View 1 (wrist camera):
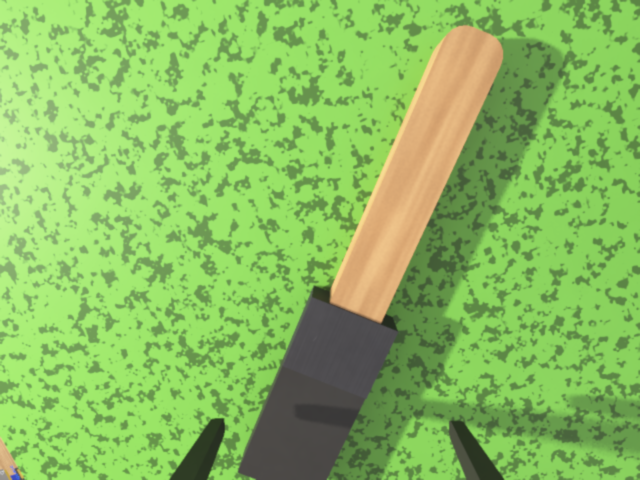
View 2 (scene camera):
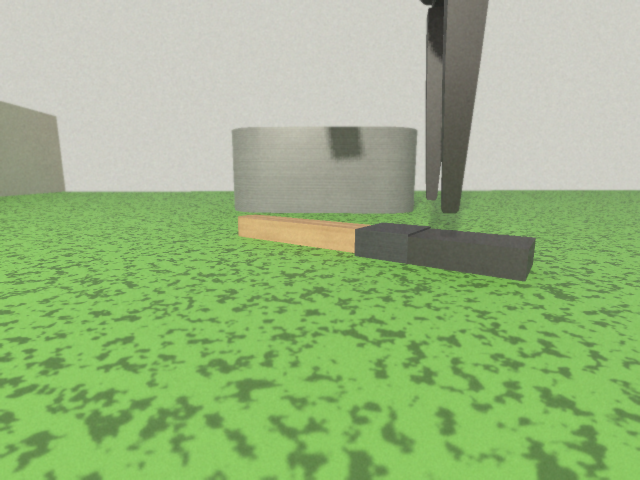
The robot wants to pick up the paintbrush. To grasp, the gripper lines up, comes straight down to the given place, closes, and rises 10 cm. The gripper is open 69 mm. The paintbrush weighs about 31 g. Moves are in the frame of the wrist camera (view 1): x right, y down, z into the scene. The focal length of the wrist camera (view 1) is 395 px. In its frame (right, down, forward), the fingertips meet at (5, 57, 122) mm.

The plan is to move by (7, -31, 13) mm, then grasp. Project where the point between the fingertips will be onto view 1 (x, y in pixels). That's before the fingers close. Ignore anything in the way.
(355, 318)

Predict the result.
It's held firmly, and lifts cleanly.
